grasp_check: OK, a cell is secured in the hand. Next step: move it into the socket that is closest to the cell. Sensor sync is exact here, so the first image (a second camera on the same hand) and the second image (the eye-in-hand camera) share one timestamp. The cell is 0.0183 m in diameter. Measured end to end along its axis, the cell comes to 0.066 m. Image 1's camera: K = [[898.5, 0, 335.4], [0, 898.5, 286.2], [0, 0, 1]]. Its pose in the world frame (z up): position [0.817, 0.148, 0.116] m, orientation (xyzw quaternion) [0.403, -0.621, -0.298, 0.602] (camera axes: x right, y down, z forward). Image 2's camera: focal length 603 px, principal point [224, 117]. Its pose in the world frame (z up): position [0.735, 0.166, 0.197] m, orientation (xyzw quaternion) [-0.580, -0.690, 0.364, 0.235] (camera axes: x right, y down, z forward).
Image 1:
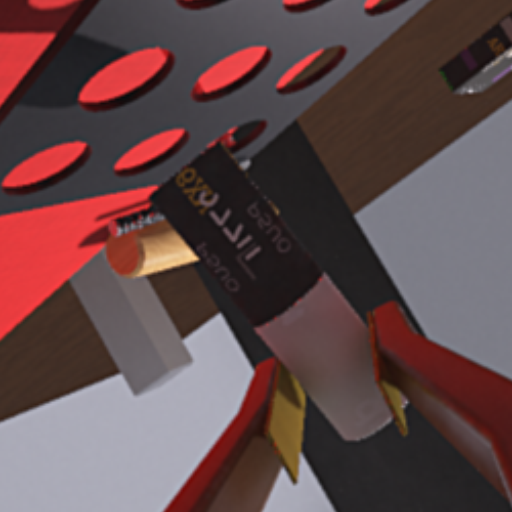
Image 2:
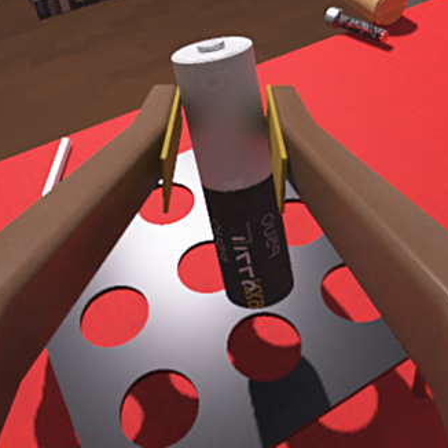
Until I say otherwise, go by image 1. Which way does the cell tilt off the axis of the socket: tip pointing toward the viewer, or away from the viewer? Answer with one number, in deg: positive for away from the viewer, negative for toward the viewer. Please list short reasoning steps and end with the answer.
If it were straight, the cell would be seen about 73° from end-on
It's seen about 89° from end-on
Its tail end leans 89 - 73 = 16° away from the viewer, so its tip points toward the viewer
Final answer: -16

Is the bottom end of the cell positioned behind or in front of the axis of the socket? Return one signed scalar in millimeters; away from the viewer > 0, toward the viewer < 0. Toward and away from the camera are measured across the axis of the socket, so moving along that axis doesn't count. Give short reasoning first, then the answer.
Image 1: tip at [182, 167], socket at [128, 81]
Image 2: tip at [259, 286], socket at [264, 344]
Let g be the gap along the axis, d the offset away from image 1's camera, and s the offset to the right in image 1
s ≈ 0.8 mm
In image 1 it looks 19.2 mm out along the axis: 0.92 g + 0.39 d = 19.2
In image 2 it looks 14.2 mm out along the axis: 0.51 g + 0.84 d + 0.2 s = 14.2
Solving: g = 18.6 mm, d = 5.4 mm
Final answer: 5.4

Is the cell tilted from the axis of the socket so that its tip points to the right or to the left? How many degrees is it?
left, 9°
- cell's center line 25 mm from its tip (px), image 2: [242, 203]
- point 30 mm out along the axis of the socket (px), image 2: [257, 277]
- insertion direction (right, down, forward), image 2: [0.10, 0.77, 0.62]
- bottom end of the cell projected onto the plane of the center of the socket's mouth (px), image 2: [263, 326]
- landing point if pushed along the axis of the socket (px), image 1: [137, 89]

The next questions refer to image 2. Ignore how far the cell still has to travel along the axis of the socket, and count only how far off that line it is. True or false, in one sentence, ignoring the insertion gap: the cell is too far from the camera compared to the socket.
True, it is too far from the camera.

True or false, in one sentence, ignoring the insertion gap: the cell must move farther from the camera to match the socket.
False, it must not move farther from the camera.
